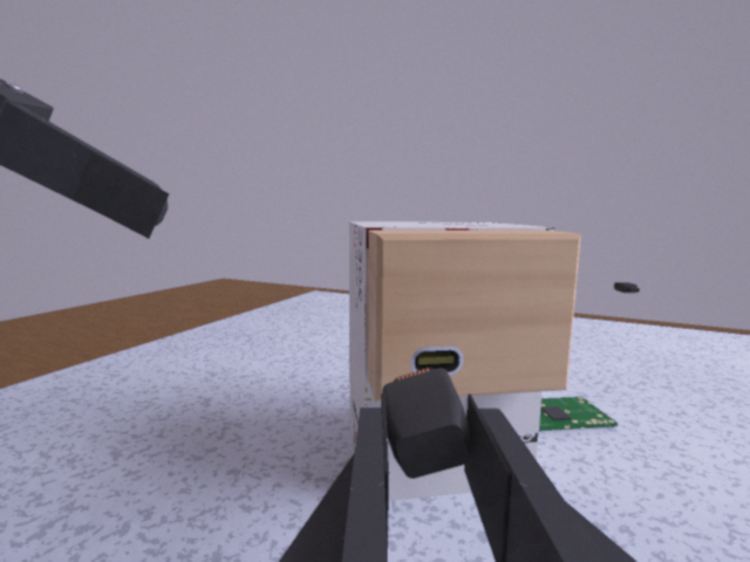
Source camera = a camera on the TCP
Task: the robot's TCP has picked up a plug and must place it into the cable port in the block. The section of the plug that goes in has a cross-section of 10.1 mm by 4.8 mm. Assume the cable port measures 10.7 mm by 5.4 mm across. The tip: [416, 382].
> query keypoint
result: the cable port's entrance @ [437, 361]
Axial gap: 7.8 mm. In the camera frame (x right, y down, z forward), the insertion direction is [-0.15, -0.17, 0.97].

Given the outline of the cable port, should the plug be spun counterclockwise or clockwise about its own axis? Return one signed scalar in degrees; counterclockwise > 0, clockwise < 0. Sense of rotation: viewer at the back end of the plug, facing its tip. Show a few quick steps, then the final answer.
Across its tip, its midline runs from [392, 389] to [439, 375]
Matched to the cable port, that would run from [391, 382] to [440, 382]
So it's rolled about 17° counterclockwise
Answer: -17
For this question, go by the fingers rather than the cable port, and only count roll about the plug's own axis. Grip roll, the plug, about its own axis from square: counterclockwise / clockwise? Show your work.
Across its tip, its midline runs from [392, 389] to [439, 375]
Square in the fingers, that would run from [391, 382] to [440, 382]
So it's rolled about 17° counterclockwise
Answer: Counterclockwise
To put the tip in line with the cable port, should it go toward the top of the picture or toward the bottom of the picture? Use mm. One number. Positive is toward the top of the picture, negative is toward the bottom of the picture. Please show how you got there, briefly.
Tip at [416, 382], cable port at [437, 361]
Gap along the axis ≈ 7.8 mm
Pushed straight in, it lands at [407, 368]
Its miss has a component of 5.2 px toward the bottom of the picture
Scale that way ≈ 4.23 px/mm
Offset = 5.2 / 4.23 = 1.2 mm
Answer: 1.2
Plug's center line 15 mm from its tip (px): [424, 418]
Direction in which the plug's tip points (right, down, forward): [0.00, -0.17, 0.99]
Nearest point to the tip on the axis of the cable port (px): [448, 374]
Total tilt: 9 degrees
